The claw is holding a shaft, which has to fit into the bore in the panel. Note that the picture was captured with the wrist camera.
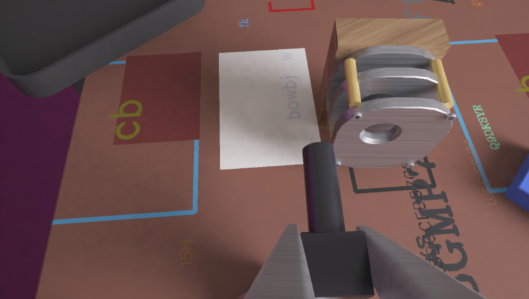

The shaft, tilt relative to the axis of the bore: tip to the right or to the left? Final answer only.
Left
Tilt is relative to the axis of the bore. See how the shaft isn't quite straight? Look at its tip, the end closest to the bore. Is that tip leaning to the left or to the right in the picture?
Left
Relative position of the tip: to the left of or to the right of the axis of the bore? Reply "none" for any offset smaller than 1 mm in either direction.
Left
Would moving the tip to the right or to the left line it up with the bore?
Right
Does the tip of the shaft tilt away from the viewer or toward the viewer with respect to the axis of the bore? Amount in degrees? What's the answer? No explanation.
0°
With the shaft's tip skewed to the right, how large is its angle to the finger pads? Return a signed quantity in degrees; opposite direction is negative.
-2
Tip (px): (318, 149)
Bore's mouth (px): (380, 134)
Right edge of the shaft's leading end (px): (334, 147)
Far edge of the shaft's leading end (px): (320, 157)
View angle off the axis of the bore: 61°
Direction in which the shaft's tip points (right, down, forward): [-0.02, -0.87, 0.48]
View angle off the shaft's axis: 62°
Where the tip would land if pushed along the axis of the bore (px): (317, 133)
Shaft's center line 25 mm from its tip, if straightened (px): (321, 204)
